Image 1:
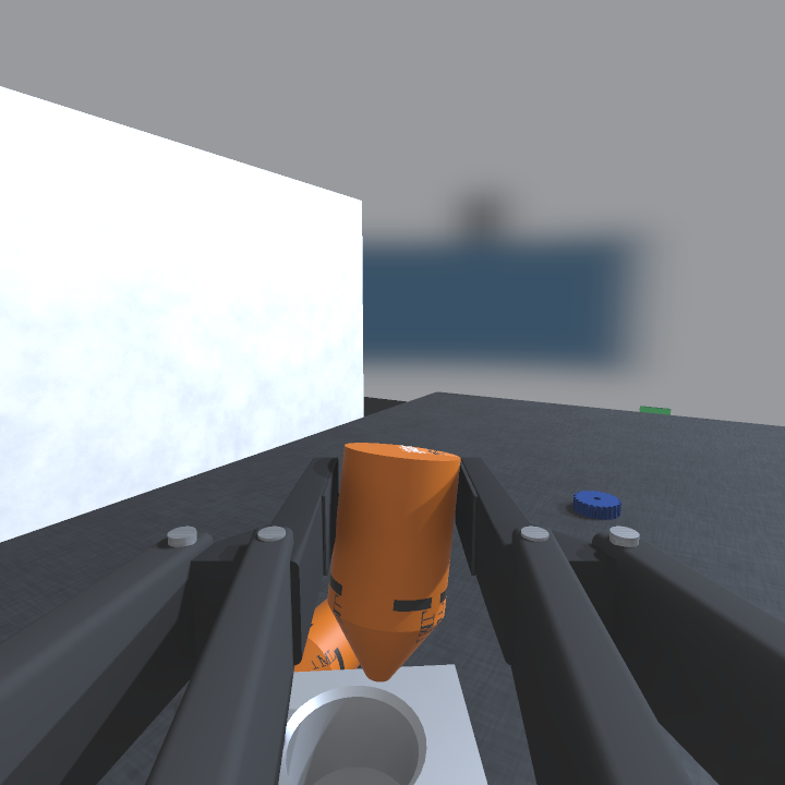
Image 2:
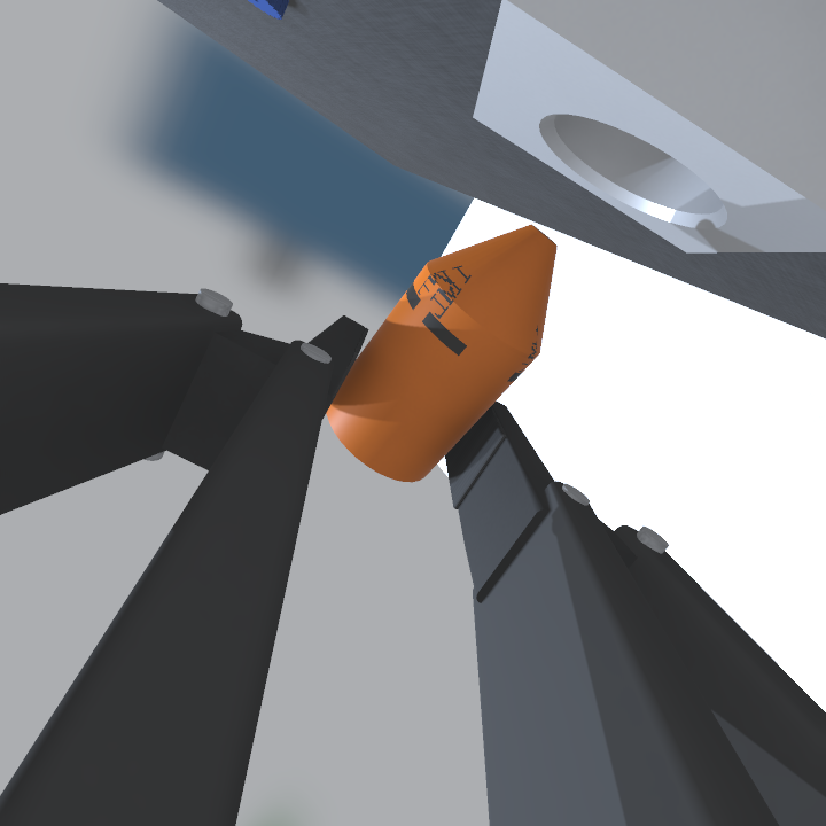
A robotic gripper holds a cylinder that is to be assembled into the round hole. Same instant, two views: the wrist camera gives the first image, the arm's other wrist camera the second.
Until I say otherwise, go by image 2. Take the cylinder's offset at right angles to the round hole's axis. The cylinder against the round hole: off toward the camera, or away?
away

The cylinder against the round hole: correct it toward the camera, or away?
toward the camera

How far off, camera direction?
3 mm too far from the camera.

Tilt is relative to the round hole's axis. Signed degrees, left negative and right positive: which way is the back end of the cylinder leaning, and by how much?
-9°

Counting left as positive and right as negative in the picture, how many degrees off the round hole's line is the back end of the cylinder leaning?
9°

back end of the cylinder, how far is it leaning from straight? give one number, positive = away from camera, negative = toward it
+9°

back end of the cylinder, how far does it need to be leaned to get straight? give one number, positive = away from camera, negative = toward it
-9°

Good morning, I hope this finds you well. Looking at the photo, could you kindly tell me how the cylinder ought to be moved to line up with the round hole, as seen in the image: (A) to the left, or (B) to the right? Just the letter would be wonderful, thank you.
B

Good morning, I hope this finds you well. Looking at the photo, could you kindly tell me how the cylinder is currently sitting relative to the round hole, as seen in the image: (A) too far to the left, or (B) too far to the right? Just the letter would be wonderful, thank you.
A
